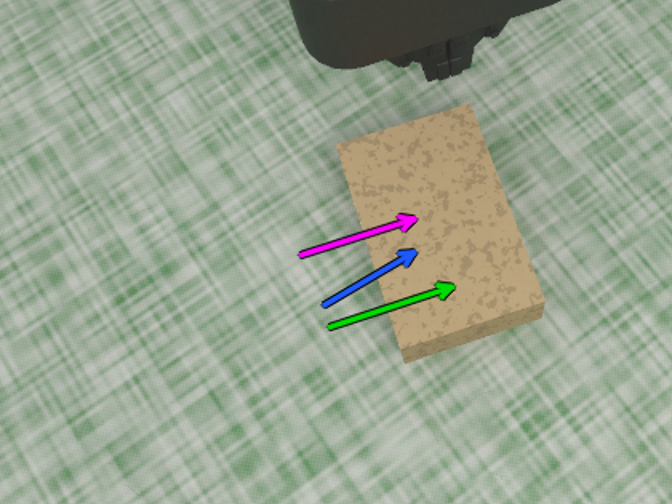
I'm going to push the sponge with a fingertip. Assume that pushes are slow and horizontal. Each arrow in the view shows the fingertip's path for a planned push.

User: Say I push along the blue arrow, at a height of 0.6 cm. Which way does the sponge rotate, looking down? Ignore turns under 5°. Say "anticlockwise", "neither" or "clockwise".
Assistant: neither
